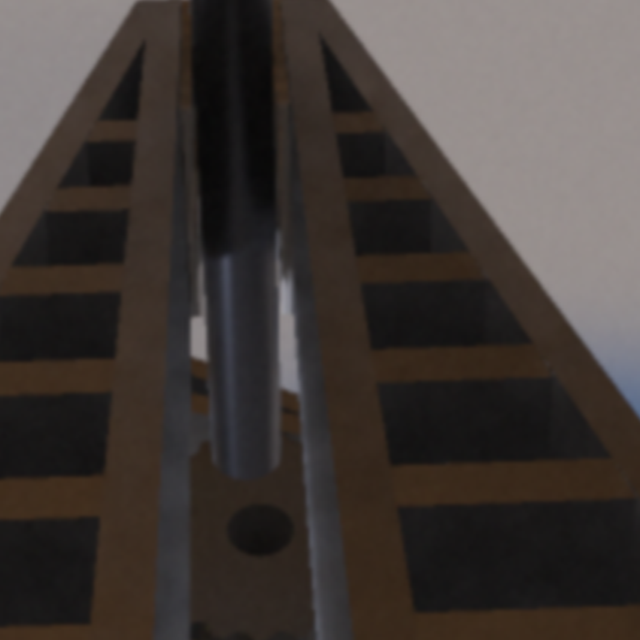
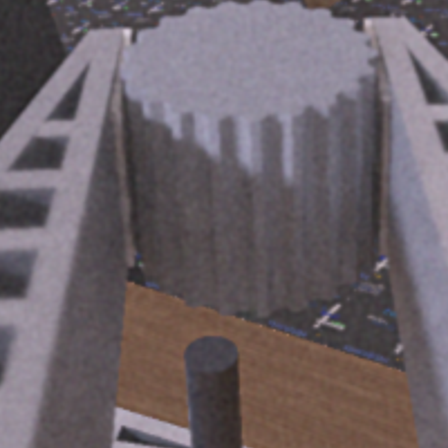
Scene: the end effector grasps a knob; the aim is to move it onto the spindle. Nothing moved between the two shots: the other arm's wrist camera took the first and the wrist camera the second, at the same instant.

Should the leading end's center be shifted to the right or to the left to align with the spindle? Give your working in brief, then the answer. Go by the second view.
Leading end at (256,238), spindle at (211,353)
Gap along the axis ≈ 14.6 mm
Pushed straight on, it lands at (261,353)
Its miss has a component of 49.9 px to the right
Scale that way ≈ 9.55 px/mm
Offset = 49.9 / 9.55 = 5.2 mm
Final answer: left
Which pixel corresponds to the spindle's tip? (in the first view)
(246,453)
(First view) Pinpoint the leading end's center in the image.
(260,529)
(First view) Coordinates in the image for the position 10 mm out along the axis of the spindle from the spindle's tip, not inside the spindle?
(249,539)
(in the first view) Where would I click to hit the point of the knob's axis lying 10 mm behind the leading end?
(262,606)
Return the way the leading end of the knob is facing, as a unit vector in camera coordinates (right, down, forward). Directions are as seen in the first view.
[-0.03, -0.87, -0.49]
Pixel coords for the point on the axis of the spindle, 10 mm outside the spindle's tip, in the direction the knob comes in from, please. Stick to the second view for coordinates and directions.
(206,276)
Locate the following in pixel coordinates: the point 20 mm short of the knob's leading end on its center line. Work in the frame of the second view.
(249,61)
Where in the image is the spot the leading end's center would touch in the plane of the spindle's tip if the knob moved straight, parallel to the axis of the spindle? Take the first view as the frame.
(256,407)
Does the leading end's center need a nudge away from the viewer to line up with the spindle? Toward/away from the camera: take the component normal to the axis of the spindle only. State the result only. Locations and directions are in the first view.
no
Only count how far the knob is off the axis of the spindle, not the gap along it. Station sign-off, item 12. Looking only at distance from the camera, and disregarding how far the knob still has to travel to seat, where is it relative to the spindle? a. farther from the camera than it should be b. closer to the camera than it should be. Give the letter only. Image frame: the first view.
a
